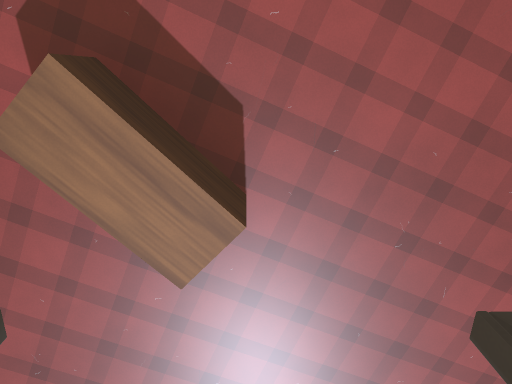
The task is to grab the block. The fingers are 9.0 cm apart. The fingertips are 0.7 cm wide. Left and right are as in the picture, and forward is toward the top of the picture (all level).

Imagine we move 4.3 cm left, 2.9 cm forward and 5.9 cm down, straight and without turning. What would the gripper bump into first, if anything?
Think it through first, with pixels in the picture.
Path of the gripper's tip: (242, 323) to (109, 127)
Height above the table: 13.4 cm to 7.5 cm
Nothing is in the way.
Answer: Nothing

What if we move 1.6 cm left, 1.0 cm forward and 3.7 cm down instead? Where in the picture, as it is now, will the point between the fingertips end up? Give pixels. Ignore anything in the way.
(187, 206)

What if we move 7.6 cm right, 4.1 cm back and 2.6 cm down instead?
(496, 375)

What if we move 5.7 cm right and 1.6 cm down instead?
(481, 275)

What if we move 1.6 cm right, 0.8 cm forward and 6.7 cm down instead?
(288, 183)

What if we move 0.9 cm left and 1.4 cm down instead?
(205, 283)

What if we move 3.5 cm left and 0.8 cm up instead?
(37, 355)

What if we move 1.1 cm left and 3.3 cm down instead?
(204, 244)
